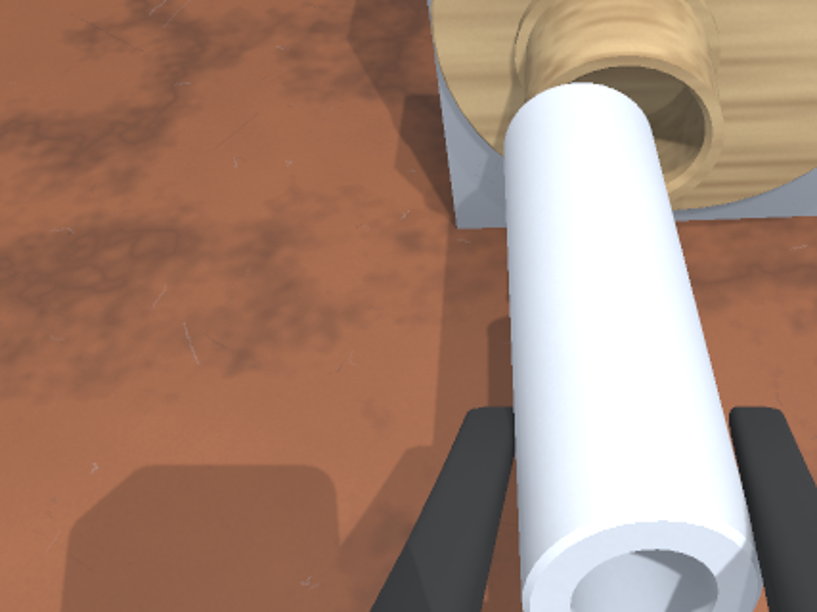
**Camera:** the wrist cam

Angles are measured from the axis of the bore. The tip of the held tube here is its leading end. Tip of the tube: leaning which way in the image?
Left

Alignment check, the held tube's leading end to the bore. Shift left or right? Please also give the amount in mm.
7.9 mm right

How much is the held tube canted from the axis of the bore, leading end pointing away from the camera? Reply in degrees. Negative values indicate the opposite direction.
+8

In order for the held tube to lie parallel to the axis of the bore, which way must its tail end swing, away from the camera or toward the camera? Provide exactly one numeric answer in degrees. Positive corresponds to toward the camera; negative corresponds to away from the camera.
-8

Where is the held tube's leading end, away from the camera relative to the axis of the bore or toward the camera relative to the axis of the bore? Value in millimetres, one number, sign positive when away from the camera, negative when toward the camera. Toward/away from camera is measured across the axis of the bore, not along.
-3.7

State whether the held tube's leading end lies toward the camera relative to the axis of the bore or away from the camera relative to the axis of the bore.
Toward

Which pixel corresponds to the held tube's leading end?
[578, 149]

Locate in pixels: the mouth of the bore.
[624, 138]

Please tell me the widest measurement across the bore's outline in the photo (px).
163

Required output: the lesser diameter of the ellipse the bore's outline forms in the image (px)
127

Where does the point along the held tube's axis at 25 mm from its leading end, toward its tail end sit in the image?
[591, 235]

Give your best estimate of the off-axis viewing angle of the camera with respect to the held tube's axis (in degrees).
32

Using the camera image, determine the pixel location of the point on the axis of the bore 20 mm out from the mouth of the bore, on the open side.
[630, 216]

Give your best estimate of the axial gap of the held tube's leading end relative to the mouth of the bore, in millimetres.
6.8

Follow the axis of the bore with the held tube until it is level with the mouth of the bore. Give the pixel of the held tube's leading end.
[578, 123]

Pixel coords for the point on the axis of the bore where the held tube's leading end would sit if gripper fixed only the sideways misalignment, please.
[626, 163]
